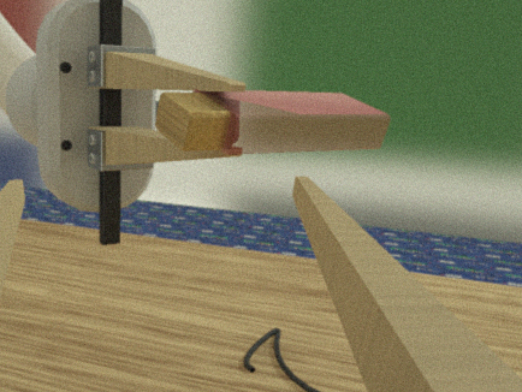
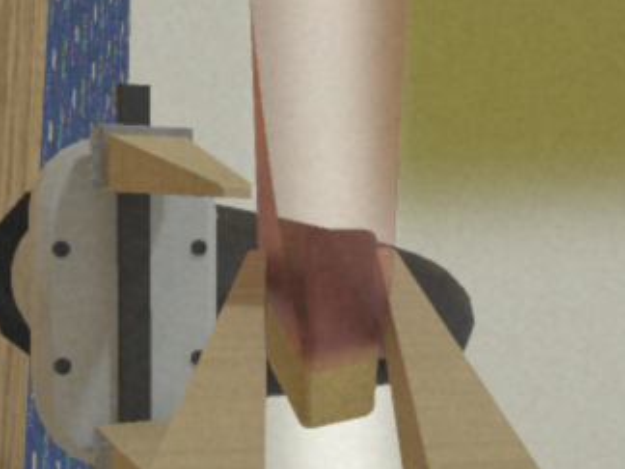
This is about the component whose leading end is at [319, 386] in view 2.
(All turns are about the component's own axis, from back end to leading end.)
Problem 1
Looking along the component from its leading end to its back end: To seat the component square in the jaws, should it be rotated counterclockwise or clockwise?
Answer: counterclockwise
